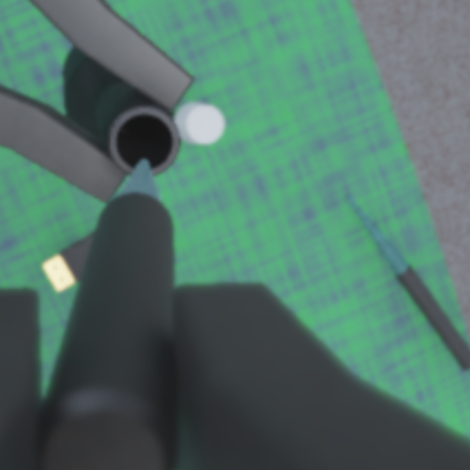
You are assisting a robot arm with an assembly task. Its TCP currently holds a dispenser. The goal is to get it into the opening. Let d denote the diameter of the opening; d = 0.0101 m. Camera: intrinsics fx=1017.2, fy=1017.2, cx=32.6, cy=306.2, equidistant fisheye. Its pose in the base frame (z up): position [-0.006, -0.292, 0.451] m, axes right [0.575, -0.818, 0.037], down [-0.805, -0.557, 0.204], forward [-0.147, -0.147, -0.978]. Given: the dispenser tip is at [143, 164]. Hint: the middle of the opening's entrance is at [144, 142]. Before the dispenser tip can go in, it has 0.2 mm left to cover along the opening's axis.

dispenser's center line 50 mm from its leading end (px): [135, 230]
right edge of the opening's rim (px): [173, 142]
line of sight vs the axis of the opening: 9 degrees
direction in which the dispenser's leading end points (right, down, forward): [0.13, -0.31, 0.94]
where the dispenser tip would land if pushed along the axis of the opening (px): [143, 164]
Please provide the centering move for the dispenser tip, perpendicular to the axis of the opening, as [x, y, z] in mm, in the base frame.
[3.2, 2.2, 0.4]
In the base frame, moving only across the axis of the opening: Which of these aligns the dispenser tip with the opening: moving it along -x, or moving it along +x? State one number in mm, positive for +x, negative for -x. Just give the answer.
3.2
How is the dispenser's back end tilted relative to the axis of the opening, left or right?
left
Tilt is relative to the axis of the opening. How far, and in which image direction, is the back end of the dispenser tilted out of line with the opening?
6° to the left
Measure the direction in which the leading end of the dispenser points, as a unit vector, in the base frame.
[0.18, -0.07, -0.98]
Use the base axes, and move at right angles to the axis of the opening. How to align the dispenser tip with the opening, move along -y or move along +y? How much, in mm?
+y, 2.2 mm
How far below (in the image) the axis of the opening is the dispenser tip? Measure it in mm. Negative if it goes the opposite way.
3.9
